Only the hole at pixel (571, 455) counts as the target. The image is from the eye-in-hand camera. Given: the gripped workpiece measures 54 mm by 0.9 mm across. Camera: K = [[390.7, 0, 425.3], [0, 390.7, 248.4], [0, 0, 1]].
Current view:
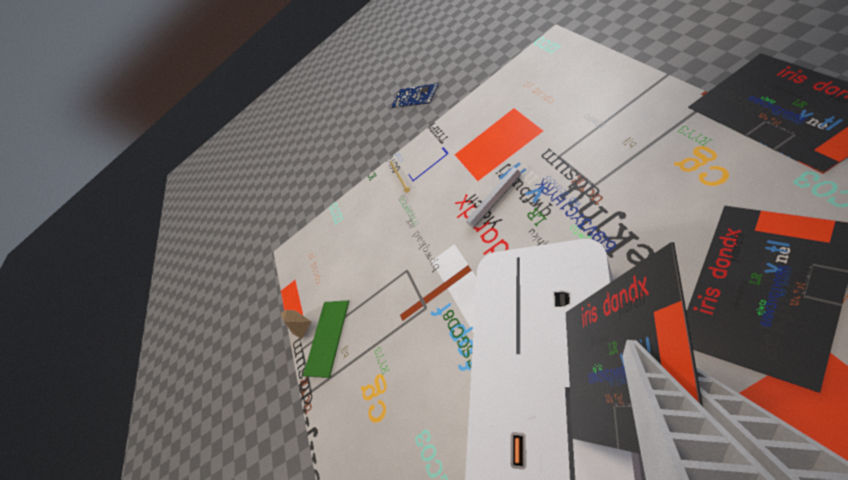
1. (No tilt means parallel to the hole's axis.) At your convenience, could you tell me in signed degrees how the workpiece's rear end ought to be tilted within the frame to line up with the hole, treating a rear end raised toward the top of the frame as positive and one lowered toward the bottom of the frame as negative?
+11°

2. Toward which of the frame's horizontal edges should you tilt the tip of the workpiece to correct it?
Toward the bottom edge

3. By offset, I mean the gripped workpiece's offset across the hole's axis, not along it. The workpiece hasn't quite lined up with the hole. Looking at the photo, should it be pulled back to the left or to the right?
It should be pulled back to the left.

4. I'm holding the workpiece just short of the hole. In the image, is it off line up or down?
up

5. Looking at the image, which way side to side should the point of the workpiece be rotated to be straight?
Right
